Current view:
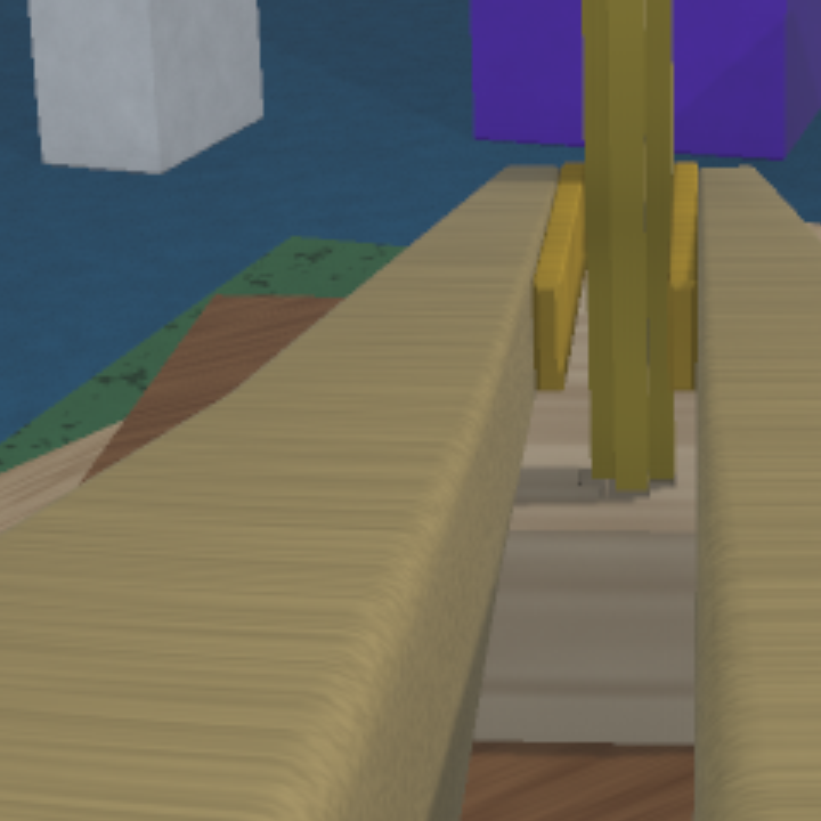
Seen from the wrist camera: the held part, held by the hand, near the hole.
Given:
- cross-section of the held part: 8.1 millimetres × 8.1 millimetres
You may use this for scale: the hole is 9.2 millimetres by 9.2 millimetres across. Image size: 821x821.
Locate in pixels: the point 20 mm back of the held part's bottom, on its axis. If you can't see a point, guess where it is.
(630, 282)
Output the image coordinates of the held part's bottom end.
(633, 473)
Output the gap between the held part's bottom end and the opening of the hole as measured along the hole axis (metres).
0.0011
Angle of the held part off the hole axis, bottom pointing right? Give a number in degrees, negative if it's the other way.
0
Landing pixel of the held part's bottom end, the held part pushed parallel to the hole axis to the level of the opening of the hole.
(633, 483)
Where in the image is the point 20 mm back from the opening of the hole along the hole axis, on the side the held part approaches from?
(622, 286)
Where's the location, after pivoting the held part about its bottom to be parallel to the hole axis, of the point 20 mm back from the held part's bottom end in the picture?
(630, 282)
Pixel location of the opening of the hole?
(625, 475)
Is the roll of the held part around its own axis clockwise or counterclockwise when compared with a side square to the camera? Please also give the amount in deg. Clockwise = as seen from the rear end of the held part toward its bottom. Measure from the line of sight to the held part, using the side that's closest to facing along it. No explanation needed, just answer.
2° clockwise
